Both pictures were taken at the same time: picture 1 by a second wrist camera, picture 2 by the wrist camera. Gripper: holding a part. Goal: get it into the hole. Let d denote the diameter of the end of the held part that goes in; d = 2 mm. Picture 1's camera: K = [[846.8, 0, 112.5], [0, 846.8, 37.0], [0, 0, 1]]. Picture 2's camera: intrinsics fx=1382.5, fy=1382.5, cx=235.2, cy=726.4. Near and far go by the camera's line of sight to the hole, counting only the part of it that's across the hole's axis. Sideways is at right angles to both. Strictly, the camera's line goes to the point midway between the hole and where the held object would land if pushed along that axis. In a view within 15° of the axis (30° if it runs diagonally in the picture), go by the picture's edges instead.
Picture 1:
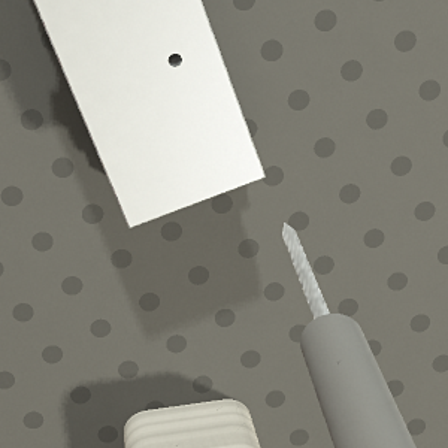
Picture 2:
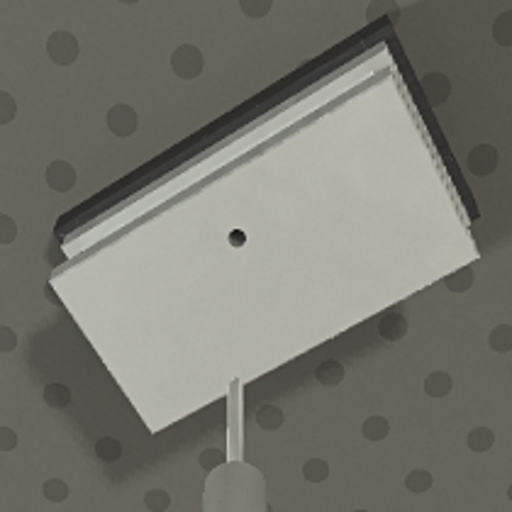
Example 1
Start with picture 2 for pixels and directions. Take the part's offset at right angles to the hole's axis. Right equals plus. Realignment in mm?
-1.6 mm

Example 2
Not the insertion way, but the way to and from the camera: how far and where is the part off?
7.2 mm too close to the camera

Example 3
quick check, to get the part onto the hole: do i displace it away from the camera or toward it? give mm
away from the camera, 7.2 mm

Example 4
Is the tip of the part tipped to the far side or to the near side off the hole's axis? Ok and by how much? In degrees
near side, 3 deg

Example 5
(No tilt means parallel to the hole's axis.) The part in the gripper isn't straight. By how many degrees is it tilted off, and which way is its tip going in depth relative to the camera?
3°, tip toward the camera

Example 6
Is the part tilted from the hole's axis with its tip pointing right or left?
left

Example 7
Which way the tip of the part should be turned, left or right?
It should be turned to the right.

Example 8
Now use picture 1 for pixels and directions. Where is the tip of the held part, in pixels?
[285, 223]

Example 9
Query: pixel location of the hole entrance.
[175, 60]

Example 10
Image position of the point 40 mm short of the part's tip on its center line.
[363, 421]

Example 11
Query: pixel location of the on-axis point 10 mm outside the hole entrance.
[181, 73]

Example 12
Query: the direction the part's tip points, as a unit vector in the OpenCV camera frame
[0.00, -0.28, 0.96]

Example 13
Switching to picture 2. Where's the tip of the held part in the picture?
[235, 377]

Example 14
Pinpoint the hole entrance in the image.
[236, 238]

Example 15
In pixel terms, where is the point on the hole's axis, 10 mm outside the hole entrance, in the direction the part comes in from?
[235, 258]

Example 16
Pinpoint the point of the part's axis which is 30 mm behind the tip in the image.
[235, 501]

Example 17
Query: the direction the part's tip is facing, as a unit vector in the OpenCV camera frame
[0.00, -0.66, 0.75]

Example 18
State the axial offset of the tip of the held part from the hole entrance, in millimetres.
73.3 mm

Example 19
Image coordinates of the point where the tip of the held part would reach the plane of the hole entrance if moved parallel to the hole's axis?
[249, 197]

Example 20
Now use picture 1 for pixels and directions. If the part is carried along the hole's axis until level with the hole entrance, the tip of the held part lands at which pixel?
[203, 74]

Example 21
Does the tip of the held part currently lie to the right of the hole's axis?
yes

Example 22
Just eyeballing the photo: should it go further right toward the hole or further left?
It should go further left.
